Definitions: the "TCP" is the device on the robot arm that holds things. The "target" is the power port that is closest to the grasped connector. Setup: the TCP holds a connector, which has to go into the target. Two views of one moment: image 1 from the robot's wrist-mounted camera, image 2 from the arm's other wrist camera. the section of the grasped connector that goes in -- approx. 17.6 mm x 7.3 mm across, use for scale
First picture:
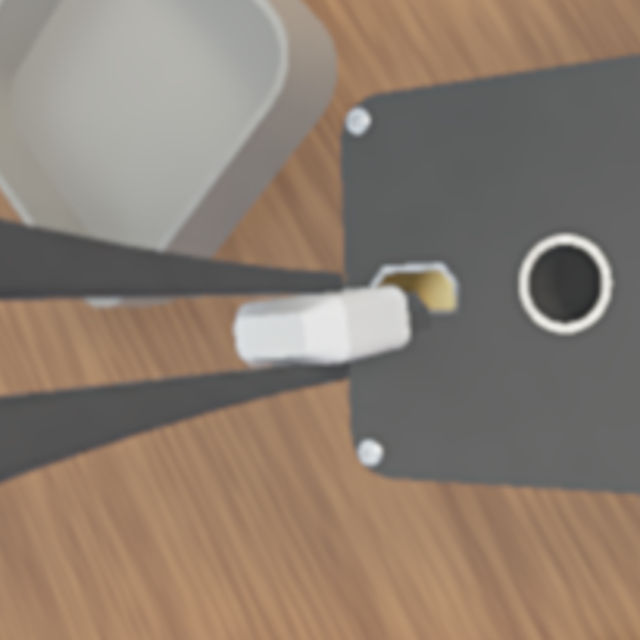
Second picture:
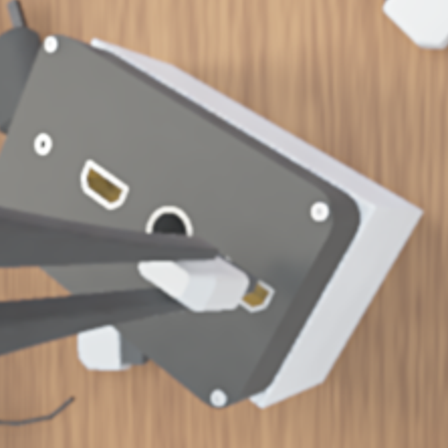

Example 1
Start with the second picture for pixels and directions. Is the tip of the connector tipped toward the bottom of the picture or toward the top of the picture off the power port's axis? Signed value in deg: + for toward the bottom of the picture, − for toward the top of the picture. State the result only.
3

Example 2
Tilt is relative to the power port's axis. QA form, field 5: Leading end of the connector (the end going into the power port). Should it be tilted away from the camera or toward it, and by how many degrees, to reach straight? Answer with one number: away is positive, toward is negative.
-3°

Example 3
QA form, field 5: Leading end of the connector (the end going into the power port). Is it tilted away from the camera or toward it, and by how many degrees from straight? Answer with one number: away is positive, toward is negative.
3°

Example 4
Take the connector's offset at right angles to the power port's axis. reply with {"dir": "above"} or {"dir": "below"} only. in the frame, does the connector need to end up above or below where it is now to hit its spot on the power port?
{"dir": "below"}

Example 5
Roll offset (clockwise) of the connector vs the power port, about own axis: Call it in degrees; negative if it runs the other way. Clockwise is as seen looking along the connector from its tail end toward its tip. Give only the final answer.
-2

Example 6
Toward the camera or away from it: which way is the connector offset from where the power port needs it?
Toward

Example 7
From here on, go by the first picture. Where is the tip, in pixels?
(391, 312)

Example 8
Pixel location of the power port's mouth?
(413, 290)

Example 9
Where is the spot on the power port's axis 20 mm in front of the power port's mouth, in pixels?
(359, 290)

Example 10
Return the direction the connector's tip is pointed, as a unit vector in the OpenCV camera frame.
[0.54, -0.11, 0.83]

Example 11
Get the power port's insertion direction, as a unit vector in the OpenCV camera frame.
[0.53, -0.03, 0.85]

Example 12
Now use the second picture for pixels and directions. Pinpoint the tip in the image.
(231, 275)

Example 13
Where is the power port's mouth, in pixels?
(242, 286)

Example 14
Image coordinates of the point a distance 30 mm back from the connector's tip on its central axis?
(180, 274)

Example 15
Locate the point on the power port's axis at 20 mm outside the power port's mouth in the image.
(209, 291)

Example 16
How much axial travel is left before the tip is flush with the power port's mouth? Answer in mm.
10 mm

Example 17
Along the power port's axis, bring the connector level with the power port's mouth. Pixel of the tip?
(247, 274)

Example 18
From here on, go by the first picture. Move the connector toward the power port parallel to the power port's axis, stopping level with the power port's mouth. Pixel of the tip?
(416, 311)
